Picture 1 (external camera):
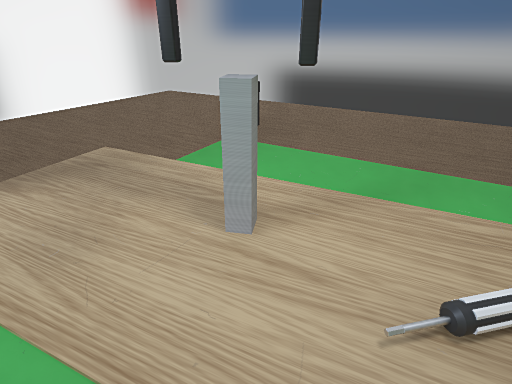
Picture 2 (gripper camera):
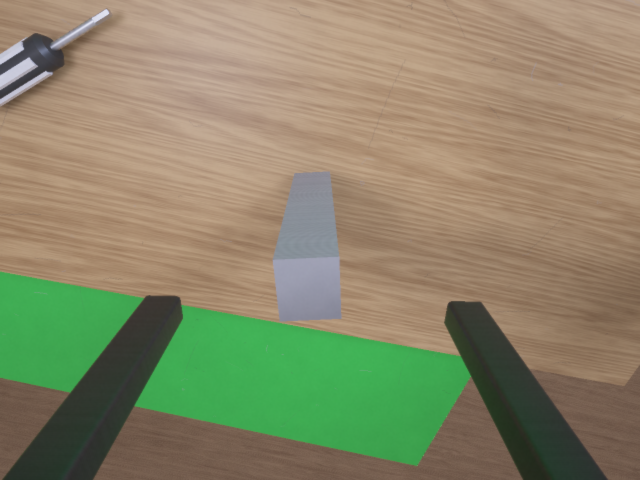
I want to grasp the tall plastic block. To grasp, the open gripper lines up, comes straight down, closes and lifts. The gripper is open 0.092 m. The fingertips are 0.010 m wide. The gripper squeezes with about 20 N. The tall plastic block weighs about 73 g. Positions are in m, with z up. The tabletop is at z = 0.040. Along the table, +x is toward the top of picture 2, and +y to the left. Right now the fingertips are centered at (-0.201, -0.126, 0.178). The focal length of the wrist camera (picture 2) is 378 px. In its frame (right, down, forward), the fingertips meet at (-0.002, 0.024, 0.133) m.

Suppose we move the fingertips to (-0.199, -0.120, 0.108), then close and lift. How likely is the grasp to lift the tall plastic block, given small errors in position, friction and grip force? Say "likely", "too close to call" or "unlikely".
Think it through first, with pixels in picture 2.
Open fingertips: (214, 228) and (391, 232)
Their height above the table: 0.068 m
Way in: clear.
The fingers overlap it by 0.062 m from their tips.
Width at the pads: 0.025 m
Once gripped, the pads press on it head-on.
Weight: about 73 g
Center of mass: (311, 226), 0.001 m horizontally from the middle of where it's gripped
The pads can hold that.
Answer: likely

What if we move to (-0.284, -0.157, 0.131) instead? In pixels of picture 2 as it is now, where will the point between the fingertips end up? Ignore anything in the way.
(370, 387)

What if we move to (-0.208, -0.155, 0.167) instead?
(387, 308)
